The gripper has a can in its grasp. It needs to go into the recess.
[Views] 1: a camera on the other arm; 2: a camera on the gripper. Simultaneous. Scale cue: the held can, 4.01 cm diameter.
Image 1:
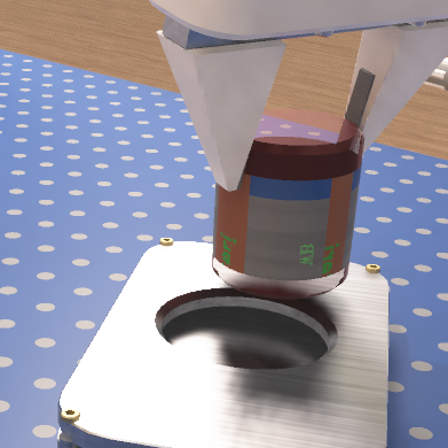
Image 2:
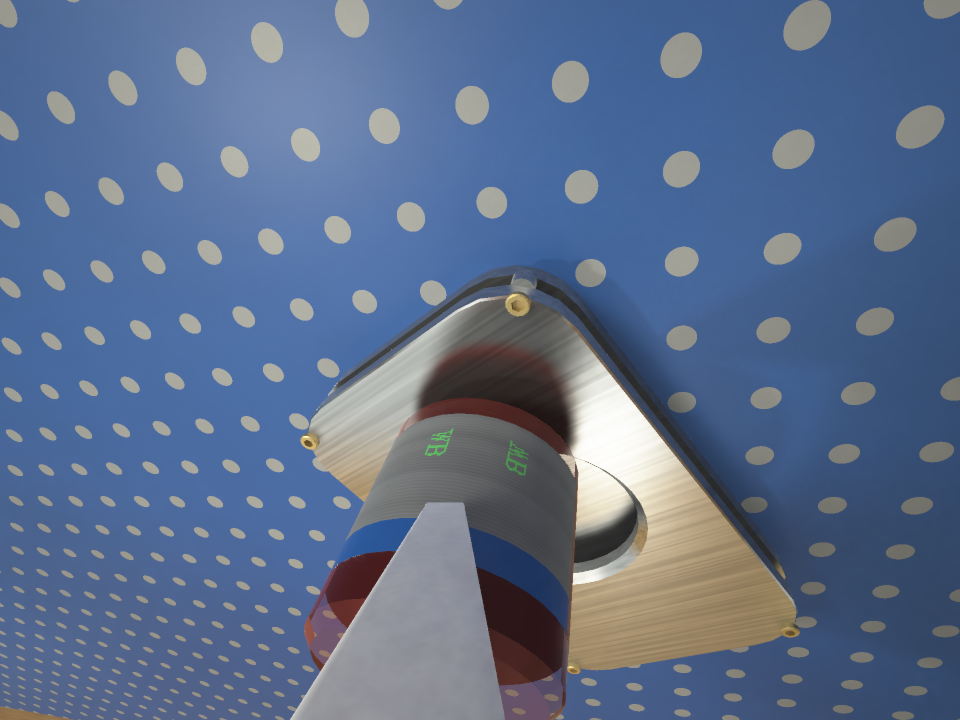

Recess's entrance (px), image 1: (245, 325)
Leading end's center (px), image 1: (278, 273)
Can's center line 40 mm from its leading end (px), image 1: (290, 141)
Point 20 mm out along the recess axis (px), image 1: (253, 258)
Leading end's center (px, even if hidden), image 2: (485, 462)
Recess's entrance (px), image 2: (541, 524)
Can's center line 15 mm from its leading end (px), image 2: (470, 520)
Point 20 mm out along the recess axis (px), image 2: (533, 600)
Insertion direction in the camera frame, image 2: [0.19, -0.54, 0.82]
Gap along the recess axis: 5.3 mm
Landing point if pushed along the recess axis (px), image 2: (490, 445)
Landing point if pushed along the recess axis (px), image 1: (276, 289)
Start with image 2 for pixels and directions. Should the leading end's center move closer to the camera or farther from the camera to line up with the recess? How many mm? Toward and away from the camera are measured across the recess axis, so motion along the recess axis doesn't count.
Farther, 23.6 mm
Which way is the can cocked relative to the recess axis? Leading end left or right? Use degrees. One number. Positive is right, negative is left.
0.7
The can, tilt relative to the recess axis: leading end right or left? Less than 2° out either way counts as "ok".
ok
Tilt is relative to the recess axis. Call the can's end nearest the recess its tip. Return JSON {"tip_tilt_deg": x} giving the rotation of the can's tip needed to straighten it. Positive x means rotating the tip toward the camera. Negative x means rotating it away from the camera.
{"tip_tilt_deg": -2.2}
